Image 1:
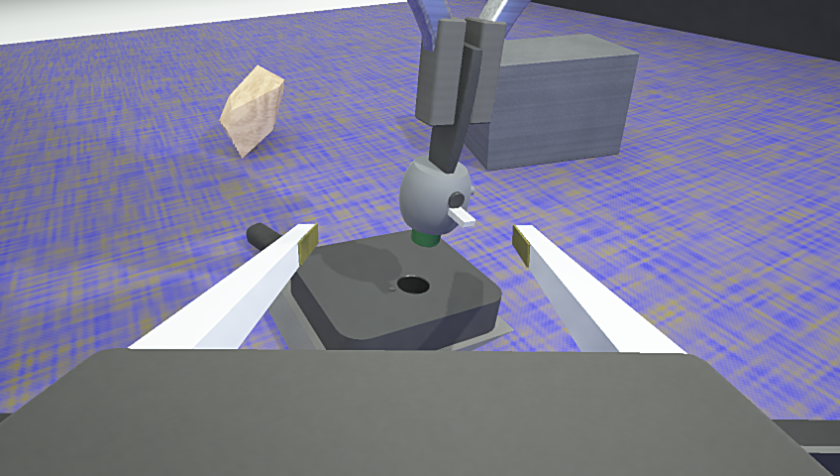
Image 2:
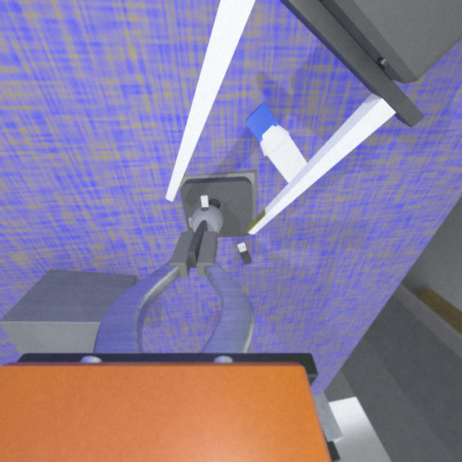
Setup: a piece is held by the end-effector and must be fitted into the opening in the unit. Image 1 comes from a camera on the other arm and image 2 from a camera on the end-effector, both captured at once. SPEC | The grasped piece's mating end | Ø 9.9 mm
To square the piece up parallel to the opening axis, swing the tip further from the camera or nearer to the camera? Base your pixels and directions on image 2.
Nearer
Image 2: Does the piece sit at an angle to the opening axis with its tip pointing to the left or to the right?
Right
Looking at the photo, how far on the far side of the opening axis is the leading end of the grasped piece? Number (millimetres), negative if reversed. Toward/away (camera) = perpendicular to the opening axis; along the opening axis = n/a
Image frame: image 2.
-2
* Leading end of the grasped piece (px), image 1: [424, 239]
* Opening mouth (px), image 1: [413, 284]
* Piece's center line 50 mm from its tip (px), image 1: [457, 92]
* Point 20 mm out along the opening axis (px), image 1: [419, 235]
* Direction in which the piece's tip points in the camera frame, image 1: [-0.18, 0.84, 0.51]
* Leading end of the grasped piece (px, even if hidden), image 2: [210, 211]
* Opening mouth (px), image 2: [214, 204]
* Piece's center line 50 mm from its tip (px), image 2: [198, 245]
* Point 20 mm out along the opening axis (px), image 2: [211, 214]
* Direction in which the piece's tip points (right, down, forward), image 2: [0.05, -0.48, 0.88]
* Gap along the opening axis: 19 mm
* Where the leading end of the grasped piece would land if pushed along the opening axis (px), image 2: [213, 202]
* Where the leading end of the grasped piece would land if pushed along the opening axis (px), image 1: [418, 287]
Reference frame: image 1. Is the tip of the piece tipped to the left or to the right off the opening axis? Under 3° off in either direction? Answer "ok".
Left
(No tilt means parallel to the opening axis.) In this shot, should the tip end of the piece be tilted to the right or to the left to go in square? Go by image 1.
It should be tilted to the right.
